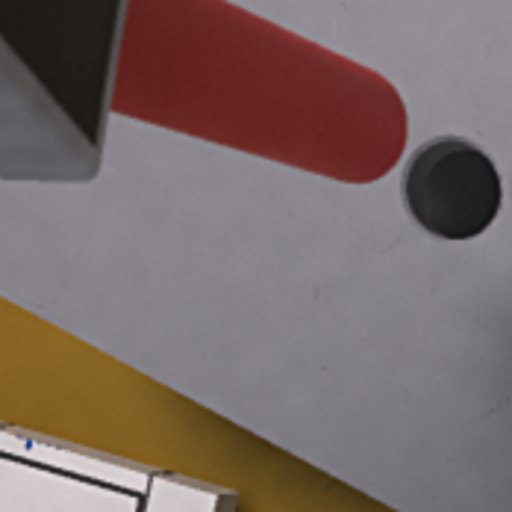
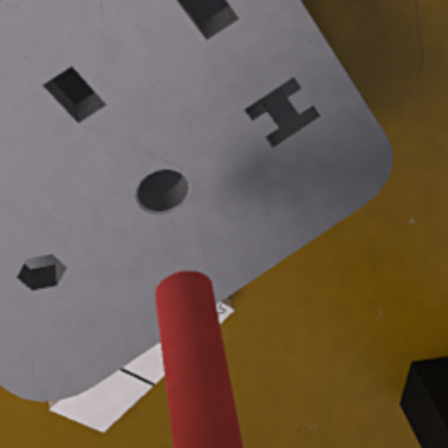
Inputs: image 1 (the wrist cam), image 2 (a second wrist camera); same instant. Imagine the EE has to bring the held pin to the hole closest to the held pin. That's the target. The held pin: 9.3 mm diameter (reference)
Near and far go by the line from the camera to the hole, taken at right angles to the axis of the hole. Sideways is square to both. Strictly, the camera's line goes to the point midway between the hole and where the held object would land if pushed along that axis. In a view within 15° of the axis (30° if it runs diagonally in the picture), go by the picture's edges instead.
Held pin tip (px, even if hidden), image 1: (358, 127)
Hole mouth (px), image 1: (452, 190)
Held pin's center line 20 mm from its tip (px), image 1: (228, 76)
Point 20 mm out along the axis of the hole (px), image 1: (389, 161)
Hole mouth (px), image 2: (163, 192)
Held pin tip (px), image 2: (183, 287)
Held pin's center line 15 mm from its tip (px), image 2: (195, 362)
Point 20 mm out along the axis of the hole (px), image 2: (183, 259)
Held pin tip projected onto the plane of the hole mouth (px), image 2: (156, 189)
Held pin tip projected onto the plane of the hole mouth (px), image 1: (451, 173)
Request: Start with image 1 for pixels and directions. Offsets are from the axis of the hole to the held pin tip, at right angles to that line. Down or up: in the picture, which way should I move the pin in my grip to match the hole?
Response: down
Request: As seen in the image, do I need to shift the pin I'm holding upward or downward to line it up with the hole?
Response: downward
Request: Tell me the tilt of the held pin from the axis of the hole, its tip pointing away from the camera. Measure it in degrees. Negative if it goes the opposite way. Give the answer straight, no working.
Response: -6.7
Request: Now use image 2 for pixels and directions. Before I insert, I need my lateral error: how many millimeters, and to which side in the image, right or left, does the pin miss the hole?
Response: 1.2 mm, left
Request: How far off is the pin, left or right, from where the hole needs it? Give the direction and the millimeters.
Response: 1.2 mm left
